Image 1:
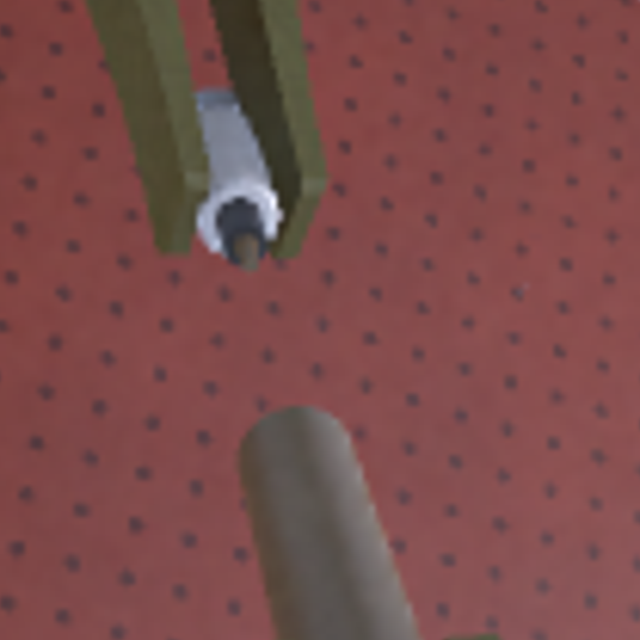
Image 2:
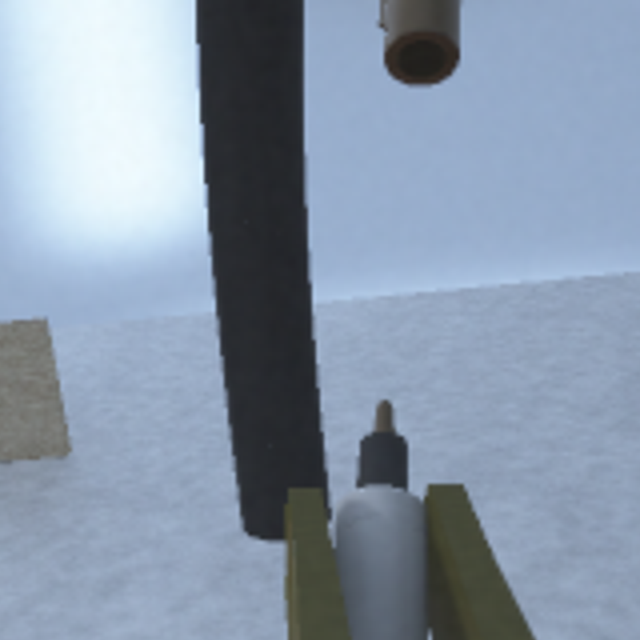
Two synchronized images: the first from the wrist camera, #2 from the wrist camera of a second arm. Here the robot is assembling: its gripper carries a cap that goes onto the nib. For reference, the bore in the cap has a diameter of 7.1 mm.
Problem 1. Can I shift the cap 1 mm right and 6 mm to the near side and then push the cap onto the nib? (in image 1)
Not yet. That move goes the wrong way. Swing the cap's rear end 3° to the far side, pivoting on its leading end. Move the cap 1 mm right and 6 mm to the far side. Then guide it straight on.
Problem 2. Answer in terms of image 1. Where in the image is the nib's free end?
[251, 265]
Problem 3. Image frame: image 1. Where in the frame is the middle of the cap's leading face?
[294, 457]
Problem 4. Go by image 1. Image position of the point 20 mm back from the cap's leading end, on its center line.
[324, 561]
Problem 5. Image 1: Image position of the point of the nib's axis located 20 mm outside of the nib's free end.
[269, 336]
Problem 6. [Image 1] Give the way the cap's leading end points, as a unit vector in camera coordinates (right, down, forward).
[-0.02, -0.49, 0.87]
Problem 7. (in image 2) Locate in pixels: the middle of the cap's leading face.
[421, 59]
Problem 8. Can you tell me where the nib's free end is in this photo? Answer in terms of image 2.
[385, 404]
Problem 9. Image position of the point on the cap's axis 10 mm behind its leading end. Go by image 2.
[423, 12]
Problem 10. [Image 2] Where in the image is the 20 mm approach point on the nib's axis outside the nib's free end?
[388, 281]
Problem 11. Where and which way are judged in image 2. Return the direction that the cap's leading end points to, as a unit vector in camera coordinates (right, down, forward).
[-0.12, 0.86, -0.50]
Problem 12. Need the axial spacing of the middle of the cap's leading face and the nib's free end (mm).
58 mm
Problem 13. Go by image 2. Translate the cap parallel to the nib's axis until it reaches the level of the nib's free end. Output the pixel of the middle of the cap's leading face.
[417, 381]
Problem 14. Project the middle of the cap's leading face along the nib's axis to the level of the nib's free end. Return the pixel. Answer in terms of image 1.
[233, 222]
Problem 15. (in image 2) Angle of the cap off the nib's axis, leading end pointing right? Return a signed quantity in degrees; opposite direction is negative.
-1
